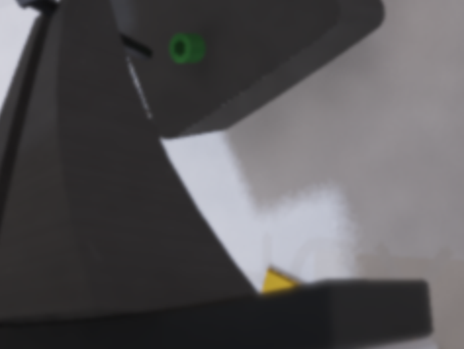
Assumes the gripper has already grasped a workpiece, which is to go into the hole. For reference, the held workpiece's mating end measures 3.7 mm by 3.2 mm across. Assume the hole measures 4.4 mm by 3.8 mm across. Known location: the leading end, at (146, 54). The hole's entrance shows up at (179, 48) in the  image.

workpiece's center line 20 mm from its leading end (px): (107, 35)
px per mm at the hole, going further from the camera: 2.8
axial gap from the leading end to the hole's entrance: 9 mm
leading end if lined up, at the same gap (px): (155, 49)
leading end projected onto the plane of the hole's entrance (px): (171, 53)

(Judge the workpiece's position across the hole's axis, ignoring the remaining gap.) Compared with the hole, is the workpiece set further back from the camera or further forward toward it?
Further back

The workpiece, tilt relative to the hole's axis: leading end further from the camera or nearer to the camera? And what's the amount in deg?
22° further

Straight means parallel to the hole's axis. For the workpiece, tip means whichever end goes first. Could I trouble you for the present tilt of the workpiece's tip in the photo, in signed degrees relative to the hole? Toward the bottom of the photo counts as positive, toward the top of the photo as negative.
+13°

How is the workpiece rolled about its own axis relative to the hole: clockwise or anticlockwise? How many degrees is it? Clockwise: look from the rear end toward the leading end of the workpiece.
Hard to tell from this view: somewhere between 28° clockwise and 16° anticlockwise. I'd look again from closer, or from another side.
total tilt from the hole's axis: 26°
